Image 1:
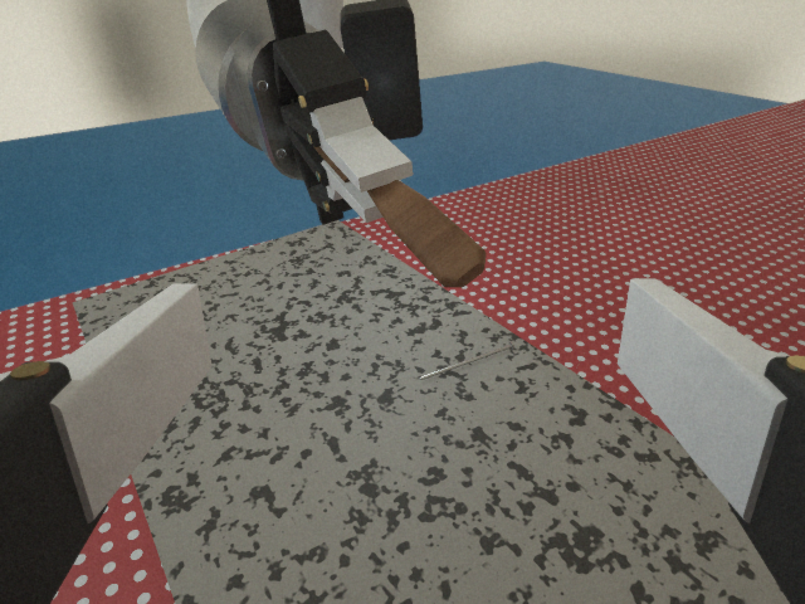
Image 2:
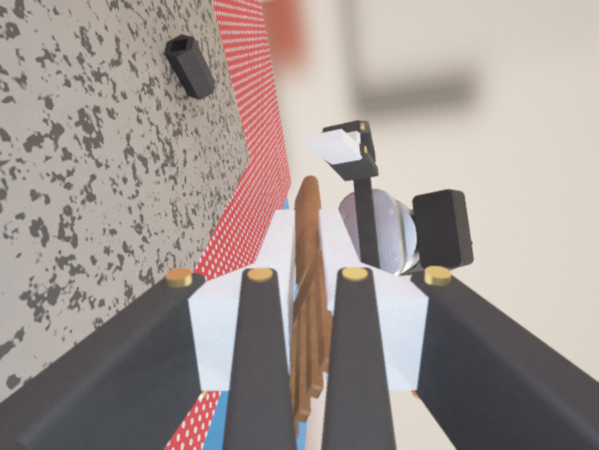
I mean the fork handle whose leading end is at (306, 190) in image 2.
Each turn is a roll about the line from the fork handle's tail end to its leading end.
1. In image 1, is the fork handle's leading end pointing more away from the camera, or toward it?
Toward
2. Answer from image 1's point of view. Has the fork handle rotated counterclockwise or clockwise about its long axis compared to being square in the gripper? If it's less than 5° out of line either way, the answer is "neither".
Counterclockwise
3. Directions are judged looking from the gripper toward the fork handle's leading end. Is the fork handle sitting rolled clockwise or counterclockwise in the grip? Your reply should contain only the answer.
Clockwise
